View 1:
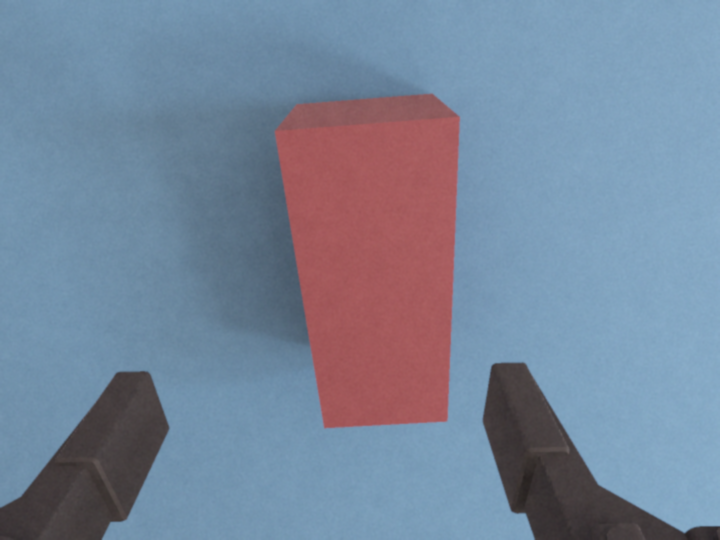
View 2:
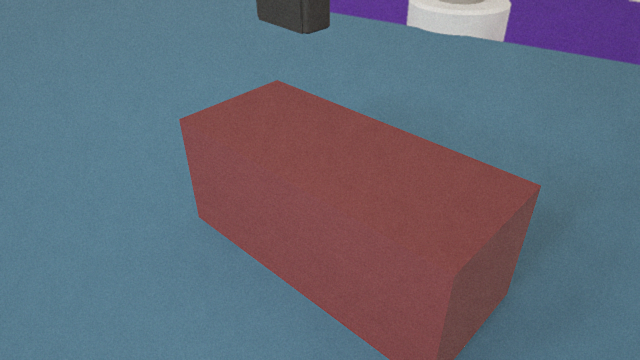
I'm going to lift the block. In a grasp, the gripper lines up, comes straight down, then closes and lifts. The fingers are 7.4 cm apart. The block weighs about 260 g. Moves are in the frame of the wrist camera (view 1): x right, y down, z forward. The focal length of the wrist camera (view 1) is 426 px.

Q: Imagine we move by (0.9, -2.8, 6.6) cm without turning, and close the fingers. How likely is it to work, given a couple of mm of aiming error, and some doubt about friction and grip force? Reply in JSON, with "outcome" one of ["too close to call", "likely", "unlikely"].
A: {"outcome": "likely"}

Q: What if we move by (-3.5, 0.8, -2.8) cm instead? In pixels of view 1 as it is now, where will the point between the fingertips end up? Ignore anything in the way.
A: (88, 499)

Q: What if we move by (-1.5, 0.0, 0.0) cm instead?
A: (258, 397)

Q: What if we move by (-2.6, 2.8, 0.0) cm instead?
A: (207, 518)

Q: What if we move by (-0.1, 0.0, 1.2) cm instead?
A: (324, 384)

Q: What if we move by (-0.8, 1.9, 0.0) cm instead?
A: (289, 478)

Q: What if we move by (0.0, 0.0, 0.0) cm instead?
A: (323, 398)

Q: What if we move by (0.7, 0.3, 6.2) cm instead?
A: (355, 356)
